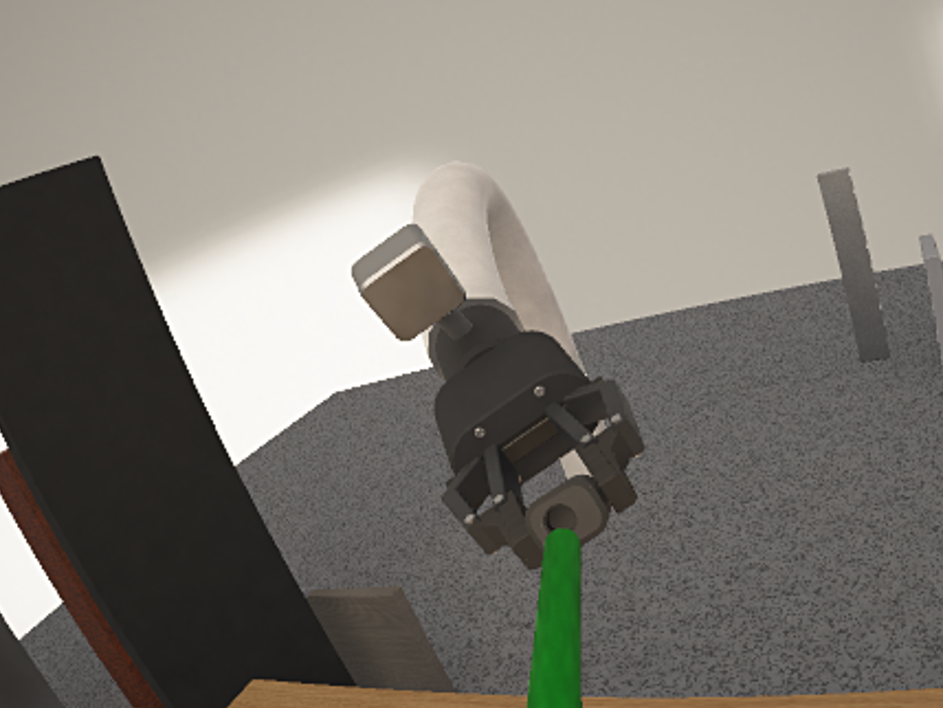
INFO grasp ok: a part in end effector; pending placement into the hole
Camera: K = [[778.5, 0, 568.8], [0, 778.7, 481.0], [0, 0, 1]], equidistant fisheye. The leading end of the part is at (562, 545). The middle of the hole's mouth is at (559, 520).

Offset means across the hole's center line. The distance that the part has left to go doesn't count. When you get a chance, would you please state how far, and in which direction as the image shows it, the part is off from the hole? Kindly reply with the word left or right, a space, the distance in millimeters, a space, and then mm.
right 7.6 mm
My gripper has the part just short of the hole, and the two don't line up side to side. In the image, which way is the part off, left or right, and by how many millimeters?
Right, 7.6 mm
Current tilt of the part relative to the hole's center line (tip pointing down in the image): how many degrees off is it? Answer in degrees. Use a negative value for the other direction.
-13
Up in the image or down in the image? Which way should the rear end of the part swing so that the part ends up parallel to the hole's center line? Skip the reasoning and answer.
up
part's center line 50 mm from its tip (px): (558, 627)
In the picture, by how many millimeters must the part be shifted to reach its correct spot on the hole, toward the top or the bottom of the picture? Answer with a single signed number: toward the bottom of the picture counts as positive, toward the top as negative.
+1.3 mm
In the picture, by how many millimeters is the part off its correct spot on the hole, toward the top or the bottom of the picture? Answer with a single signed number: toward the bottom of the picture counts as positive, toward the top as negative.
-1.3 mm
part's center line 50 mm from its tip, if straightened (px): (542, 578)
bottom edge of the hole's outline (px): (559, 535)
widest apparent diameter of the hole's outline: 29 px
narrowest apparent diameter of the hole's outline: 28 px
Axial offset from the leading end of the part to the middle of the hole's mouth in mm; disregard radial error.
Unclear when looking along the axis: about 61 to 92 mm. A look from the side would help.
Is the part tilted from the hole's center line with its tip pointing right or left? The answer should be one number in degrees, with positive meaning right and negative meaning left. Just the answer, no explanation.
-4
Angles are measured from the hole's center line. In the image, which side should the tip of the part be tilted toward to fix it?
Right
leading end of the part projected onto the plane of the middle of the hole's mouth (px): (579, 517)
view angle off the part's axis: 22°
